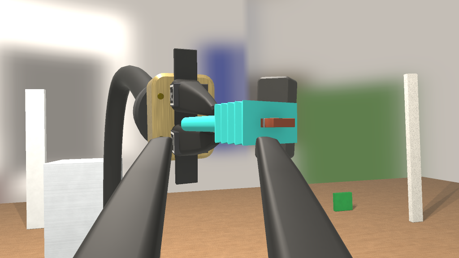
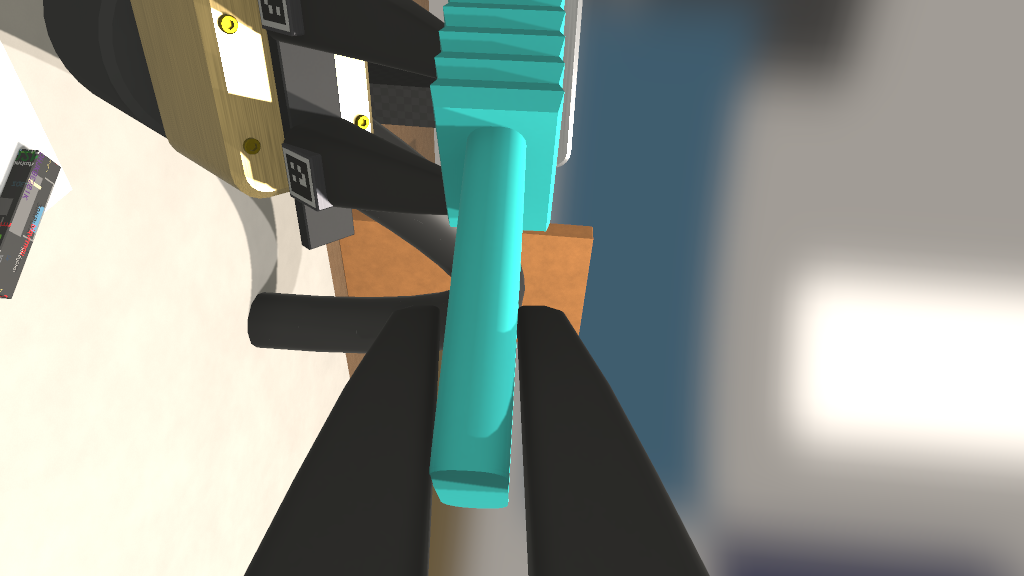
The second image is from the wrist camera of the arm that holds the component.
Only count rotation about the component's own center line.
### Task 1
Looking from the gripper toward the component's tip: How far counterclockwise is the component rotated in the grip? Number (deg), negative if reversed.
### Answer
2.1
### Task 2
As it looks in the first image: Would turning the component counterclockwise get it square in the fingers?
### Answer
Yes
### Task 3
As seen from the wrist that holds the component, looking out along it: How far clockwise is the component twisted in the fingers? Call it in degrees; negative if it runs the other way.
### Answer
-2.1
